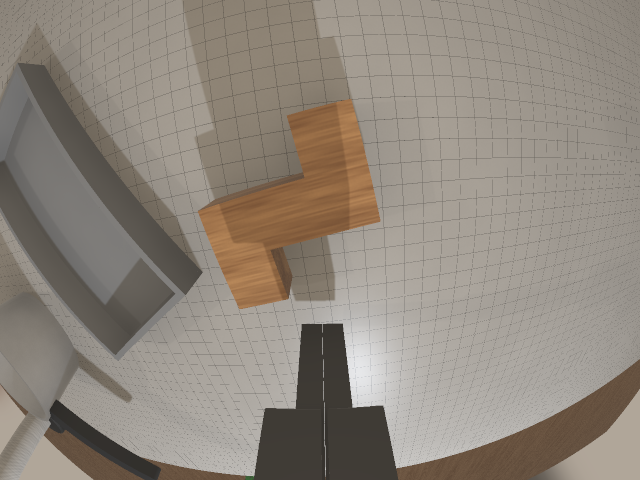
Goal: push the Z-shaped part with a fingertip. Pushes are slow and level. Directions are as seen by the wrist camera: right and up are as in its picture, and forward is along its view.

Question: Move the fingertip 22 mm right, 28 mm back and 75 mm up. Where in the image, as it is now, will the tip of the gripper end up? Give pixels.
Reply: [374, 178]

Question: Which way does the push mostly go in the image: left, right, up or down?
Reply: up

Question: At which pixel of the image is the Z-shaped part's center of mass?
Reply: [289, 208]

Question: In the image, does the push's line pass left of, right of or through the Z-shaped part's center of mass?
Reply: Right of it

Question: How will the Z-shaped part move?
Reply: It slides, and turns counterclockwise by about 25° (seen from above).

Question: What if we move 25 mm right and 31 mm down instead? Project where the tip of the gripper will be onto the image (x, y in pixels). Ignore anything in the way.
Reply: [366, 383]

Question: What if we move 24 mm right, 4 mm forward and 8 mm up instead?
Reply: [366, 316]
